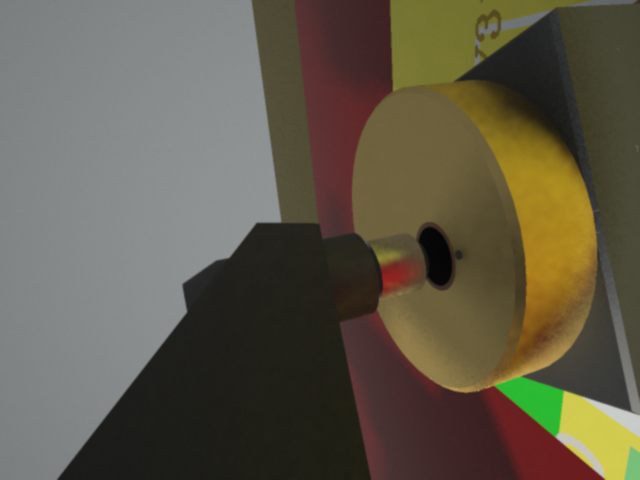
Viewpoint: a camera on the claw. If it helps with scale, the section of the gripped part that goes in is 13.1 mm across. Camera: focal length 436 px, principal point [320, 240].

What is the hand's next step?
It's lined up and straight, so guide it straight in.
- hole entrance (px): [434, 256]
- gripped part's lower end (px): [417, 260]
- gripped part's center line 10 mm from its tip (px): [377, 269]
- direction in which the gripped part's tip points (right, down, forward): [0.94, -0.19, 0.29]
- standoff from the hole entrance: 4 mm
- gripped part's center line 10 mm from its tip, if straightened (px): [377, 269]
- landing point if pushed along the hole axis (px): [434, 256]
